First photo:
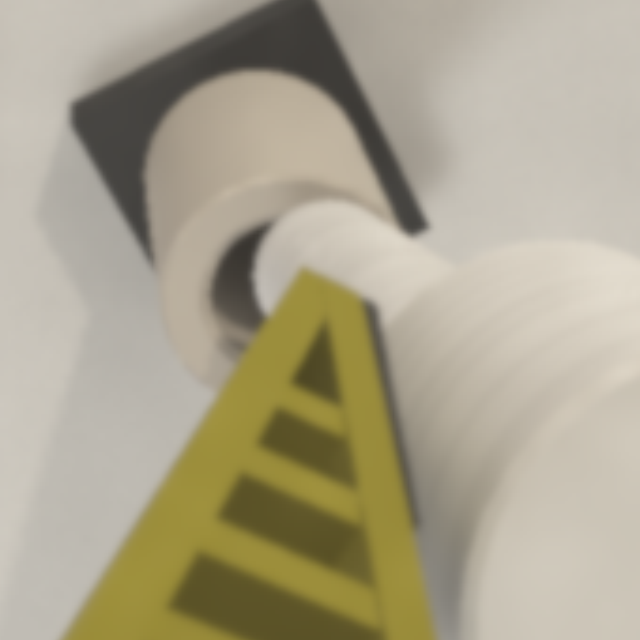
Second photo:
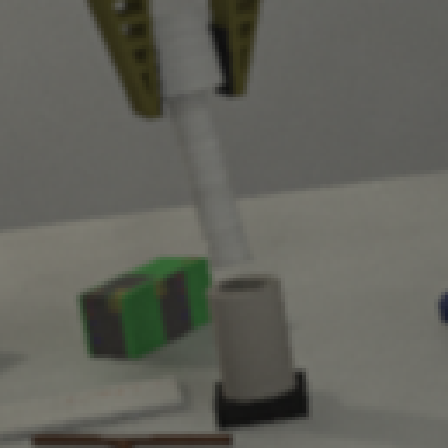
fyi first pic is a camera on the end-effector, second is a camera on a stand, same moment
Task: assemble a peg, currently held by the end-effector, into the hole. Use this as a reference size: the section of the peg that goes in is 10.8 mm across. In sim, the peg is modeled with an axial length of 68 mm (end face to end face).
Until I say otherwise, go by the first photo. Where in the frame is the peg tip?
(327, 273)

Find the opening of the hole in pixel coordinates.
(289, 297)

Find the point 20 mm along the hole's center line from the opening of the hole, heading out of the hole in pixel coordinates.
(321, 410)

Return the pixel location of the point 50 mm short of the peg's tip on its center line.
(564, 468)

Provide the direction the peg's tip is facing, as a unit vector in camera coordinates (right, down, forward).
[-0.24, -0.20, 0.95]

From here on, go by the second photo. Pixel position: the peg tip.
(231, 265)

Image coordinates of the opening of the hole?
(243, 284)

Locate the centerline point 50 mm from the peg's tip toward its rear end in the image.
(181, 81)

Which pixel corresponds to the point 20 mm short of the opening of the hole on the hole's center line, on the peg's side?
(231, 211)

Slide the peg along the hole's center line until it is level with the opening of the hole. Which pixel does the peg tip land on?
(234, 282)

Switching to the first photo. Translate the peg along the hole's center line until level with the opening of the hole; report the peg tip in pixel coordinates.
(319, 249)

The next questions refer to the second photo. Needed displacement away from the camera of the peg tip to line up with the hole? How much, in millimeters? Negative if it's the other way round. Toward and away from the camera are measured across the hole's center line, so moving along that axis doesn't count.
-4

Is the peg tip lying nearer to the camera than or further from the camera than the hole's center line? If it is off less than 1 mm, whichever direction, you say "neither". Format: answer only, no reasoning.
further

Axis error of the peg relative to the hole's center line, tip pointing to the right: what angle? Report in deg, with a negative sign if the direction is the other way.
+6

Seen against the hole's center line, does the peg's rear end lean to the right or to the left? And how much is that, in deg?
left, 6 deg

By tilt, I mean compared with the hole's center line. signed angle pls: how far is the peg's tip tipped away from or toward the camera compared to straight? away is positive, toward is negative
-10°

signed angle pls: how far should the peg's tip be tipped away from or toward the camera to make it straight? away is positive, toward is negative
+10°
